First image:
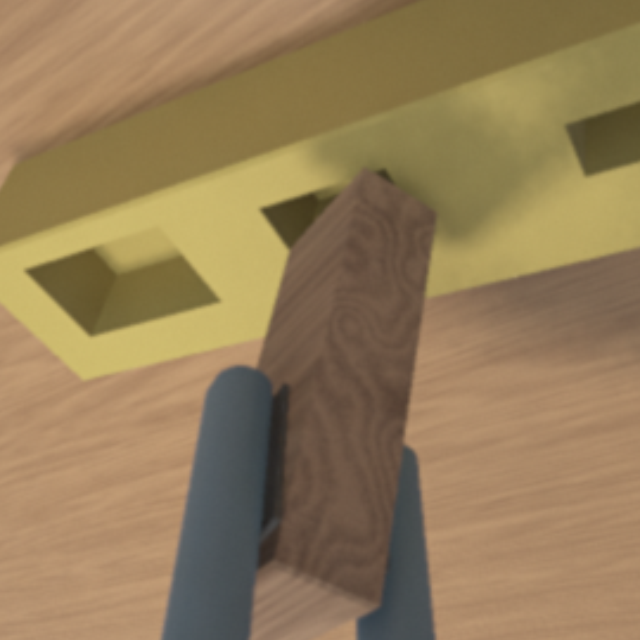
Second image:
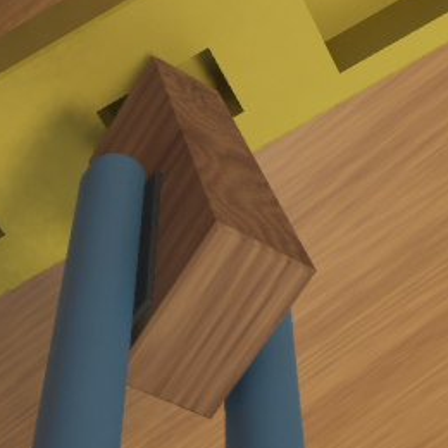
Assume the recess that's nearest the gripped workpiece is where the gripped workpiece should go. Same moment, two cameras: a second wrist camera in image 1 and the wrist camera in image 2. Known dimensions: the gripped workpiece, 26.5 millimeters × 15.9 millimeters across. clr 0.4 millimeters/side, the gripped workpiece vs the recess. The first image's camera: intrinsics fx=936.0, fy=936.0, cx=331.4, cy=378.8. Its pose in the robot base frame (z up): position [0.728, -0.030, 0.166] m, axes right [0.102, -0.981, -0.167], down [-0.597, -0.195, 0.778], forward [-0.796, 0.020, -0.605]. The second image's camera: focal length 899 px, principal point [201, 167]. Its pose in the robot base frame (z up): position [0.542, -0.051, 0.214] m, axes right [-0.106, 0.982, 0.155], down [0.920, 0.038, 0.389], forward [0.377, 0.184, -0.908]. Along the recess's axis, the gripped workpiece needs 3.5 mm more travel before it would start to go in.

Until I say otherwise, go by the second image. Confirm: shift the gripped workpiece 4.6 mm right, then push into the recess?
Not yet. Turn the gripped workpiece 29.5° clockwise, as seen from its back end. Then make that move, and push it straight in.
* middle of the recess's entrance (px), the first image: [340, 221]
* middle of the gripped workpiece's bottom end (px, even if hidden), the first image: [360, 230]
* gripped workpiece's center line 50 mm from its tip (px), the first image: [312, 452]
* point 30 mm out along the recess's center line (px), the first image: [312, 339]
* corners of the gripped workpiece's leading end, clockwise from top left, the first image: [365, 168], [432, 210], [356, 284], [294, 248]
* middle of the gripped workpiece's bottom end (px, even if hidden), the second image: [152, 125]
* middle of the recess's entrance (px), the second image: [171, 111]
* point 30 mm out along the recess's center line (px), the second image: [191, 166]
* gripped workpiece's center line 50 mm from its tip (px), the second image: [185, 234]
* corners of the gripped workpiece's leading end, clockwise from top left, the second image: [153, 58], [213, 91], [151, 188], [92, 158]
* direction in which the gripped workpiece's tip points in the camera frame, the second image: [-0.16, -0.39, 0.91]
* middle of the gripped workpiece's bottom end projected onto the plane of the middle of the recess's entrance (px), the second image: [150, 119]
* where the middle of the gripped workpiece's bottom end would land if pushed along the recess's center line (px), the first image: [363, 217]
